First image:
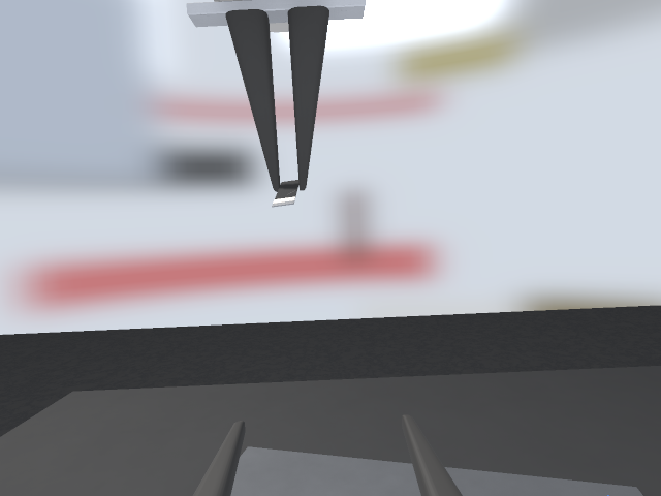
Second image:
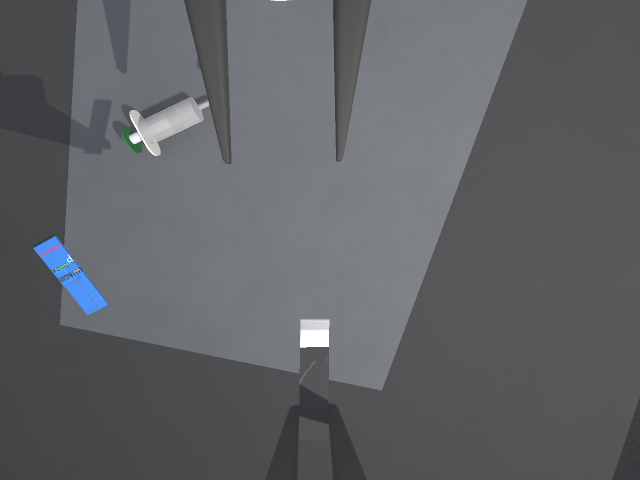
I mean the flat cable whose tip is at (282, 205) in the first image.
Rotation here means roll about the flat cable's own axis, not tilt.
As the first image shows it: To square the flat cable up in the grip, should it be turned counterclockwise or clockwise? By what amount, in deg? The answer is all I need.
Clockwise, 5°
